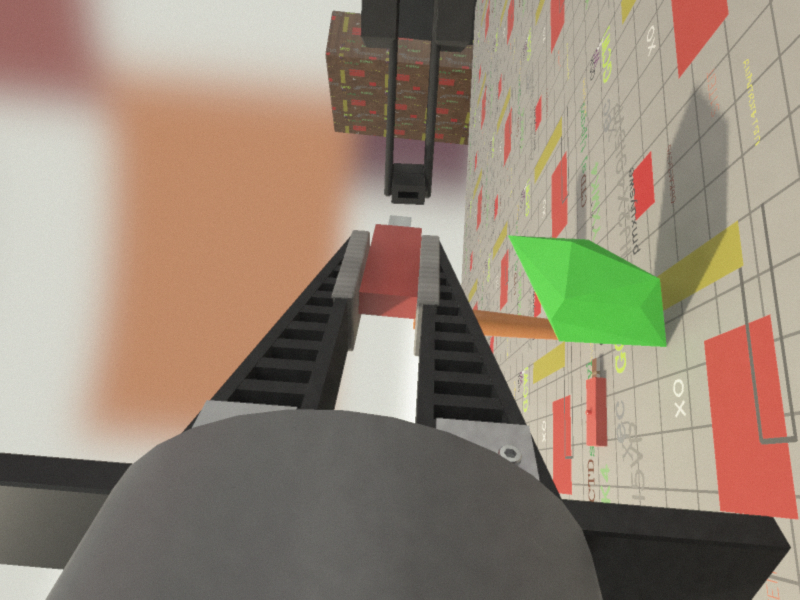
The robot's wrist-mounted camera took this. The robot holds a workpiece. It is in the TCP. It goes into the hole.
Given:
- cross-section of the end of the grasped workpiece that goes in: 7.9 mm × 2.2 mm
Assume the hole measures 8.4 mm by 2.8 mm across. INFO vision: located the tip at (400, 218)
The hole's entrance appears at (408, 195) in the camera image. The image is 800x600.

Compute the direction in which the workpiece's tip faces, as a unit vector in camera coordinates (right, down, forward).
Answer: [0.06, -0.54, 0.84]
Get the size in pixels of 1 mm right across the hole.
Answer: 2.5
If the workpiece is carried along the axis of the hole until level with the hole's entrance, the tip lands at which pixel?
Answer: (401, 193)
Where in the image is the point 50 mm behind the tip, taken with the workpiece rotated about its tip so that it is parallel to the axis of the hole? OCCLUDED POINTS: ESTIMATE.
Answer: (399, 289)
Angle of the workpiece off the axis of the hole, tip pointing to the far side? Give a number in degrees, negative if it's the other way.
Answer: -0.9
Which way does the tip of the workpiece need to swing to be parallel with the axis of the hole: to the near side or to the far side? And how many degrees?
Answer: Far side, 0.9 deg
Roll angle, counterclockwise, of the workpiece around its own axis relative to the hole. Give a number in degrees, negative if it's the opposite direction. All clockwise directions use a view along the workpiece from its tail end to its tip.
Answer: -1.3
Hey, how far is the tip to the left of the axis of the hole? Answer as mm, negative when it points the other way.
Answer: 3
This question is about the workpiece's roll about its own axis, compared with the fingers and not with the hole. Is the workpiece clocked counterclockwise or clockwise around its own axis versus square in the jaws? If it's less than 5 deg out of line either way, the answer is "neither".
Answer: neither
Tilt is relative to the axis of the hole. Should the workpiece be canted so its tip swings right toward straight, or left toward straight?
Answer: Left
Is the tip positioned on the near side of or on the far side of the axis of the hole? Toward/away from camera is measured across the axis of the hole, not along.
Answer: Near side
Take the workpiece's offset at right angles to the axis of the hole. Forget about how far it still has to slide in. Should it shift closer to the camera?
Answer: No
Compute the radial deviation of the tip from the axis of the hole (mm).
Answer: 3 mm
